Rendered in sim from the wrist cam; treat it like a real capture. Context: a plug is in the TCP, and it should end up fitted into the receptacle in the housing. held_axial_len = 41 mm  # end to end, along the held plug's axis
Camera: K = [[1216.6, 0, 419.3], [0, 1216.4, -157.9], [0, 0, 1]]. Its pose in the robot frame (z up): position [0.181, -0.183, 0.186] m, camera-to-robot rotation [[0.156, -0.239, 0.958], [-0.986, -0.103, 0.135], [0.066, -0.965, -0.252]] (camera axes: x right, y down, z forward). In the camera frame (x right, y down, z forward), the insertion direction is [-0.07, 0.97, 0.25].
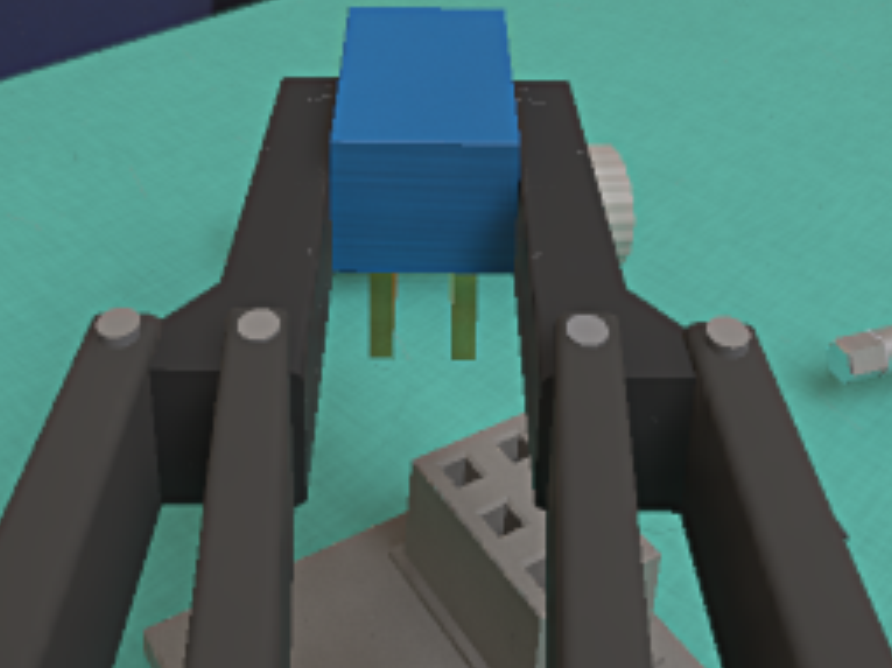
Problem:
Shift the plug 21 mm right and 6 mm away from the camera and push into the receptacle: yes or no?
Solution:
No. Swing the plug's rear end 2.6° right and 6.4° away from the camera, pivoting on its lower end. Twist it 33.2° counterclockwise, as seen from its rear end. Then make that move, and guide it straight in.
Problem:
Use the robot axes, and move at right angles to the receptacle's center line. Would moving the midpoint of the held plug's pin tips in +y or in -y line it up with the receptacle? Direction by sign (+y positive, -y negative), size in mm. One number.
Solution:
-20
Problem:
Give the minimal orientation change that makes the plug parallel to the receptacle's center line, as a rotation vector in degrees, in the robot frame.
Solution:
[2, 6, 0]
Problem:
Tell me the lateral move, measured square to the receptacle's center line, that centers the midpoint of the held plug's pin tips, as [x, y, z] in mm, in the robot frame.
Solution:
[6.9, -20.4, 0.0]
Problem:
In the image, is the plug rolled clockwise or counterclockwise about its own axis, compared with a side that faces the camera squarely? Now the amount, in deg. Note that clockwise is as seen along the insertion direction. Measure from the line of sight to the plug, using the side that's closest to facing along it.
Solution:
0.0°
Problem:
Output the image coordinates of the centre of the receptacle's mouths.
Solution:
(531, 503)
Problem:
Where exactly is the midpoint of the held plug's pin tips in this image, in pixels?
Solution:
(423, 294)
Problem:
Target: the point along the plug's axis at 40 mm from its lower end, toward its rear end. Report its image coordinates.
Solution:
(425, 73)
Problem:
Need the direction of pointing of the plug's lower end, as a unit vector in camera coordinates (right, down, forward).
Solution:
[-0.01, 0.94, 0.35]
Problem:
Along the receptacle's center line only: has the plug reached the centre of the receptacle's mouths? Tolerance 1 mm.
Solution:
no
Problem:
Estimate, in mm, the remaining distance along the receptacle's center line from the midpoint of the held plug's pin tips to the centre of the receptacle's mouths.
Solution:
42 mm
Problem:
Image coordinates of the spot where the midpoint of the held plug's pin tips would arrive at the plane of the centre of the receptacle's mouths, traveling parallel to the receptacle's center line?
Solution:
(406, 513)
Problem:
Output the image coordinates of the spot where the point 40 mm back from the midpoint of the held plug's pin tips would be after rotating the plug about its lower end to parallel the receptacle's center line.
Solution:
(441, 60)
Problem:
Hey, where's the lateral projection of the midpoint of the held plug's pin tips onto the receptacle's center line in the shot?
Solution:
(554, 287)
